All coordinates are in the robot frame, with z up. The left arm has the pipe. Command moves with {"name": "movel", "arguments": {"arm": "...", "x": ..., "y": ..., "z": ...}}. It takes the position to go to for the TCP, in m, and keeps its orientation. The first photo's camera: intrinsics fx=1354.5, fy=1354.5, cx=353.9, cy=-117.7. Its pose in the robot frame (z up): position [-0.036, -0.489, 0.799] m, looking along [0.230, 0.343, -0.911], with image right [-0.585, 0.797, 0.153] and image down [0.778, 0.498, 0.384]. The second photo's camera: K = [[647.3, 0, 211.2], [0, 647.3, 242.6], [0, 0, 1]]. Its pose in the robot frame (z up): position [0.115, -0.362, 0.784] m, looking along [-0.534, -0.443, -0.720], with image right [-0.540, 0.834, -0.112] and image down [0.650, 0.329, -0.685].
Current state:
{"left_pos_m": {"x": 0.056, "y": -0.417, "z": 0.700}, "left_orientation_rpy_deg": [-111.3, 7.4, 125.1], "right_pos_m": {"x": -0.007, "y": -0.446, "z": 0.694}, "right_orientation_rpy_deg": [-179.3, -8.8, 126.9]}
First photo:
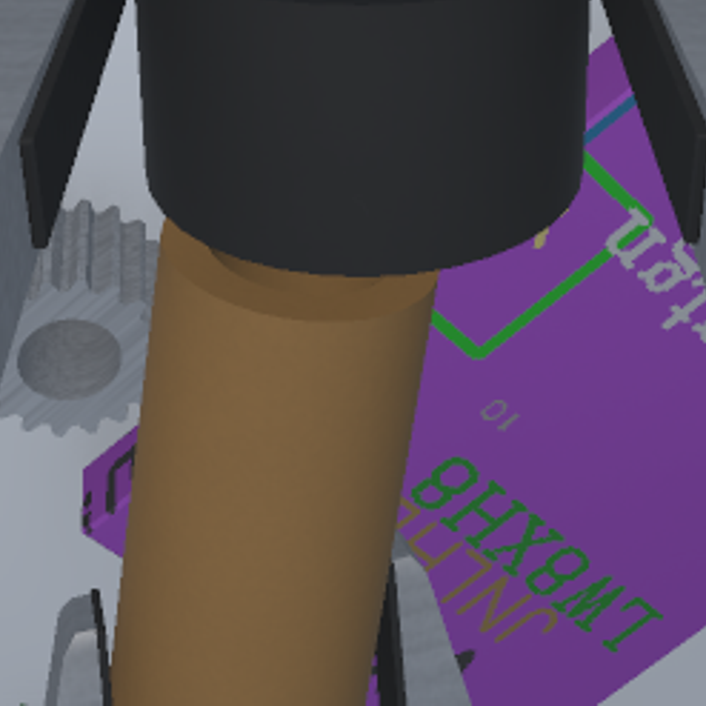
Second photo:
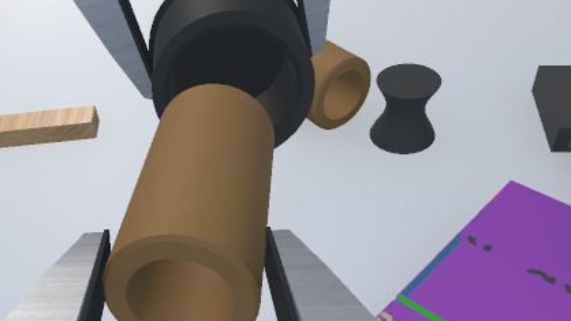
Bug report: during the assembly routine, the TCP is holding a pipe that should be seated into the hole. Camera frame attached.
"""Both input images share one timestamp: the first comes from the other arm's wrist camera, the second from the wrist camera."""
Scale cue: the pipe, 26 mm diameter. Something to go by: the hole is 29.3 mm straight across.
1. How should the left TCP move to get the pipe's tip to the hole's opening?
{"name": "movel", "arguments": {"arm": "left", "x": 0.043, "y": -0.420, "z": 0.704}}
